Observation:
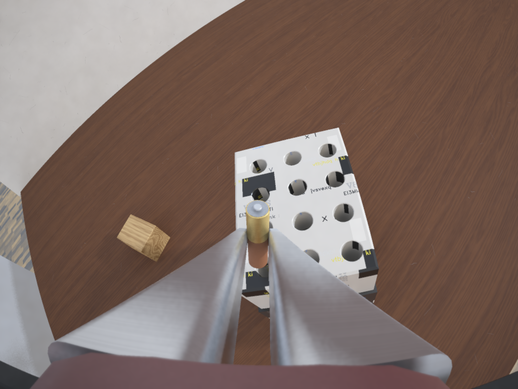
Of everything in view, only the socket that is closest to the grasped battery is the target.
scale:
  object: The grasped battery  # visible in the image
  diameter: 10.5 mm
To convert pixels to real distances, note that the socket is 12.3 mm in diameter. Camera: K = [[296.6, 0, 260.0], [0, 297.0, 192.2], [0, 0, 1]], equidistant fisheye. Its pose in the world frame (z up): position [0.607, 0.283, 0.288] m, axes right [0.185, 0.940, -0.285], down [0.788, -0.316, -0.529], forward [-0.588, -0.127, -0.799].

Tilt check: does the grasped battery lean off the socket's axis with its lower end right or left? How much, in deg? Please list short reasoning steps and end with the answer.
Lower end at (258, 260)
30 mm back along its center line: (257, 227)
If it were straight, that would be at (239, 238)
The difference has a component of 17.4 px right
At about 2.05 px/mm, that's 17.4 / 2.05 = 8.5 mm
Its tail end leans asin(8.5 / 30) = 16° that way, so its lower end points left
Answer: 16° left
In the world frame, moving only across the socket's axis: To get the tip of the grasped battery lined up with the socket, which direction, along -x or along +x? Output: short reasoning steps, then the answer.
Move right ≈ 2.0 mm, along [0.19, 0.98, 0.00]
Move down in the image ≈ 1.1 mm, along [0.98, -0.19, 0.00]
x: 2.0 × 0.19 + 1.1 × 0.98 = 1.5 mm
Answer: +x
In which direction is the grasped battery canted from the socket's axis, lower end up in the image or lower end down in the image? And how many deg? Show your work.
Lower end at (258, 260)
30 mm back along its center line: (257, 227)
If it were straight, that would be at (239, 238)
The difference has a component of 10.3 px up in the image
At about 1.93 px/mm, that's 10.3 / 1.93 = 5.3 mm
Its tail end leans asin(5.3 / 30) = 10° that way, so its lower end points down in the image
Answer: 10° down
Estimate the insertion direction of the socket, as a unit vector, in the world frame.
[0.00, 0.00, -1.00]
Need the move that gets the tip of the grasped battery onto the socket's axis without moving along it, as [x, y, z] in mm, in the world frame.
[1.5, 1.7, 0.0]
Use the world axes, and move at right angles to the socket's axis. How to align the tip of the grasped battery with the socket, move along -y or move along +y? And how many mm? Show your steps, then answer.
Move right ≈ 2.0 mm, along [0.19, 0.98, 0.00]
Move down in the image ≈ 1.1 mm, along [0.98, -0.19, 0.00]
y: 2.0 × 0.98 + 1.1 × -0.19 = 1.8 mm
Answer: 1.8 mm +y
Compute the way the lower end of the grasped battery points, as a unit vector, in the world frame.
[0.12, -0.31, -0.94]
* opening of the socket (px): (265, 266)
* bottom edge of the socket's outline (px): (265, 277)
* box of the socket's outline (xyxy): [255, 256, 276, 277]
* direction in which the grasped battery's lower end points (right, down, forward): [0.00, 0.69, 0.72]
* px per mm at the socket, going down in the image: 1.6
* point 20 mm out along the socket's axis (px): (255, 254)
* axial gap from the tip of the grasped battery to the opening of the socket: 8.4 mm
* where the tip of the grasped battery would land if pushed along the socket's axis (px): (262, 265)
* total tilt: 20°
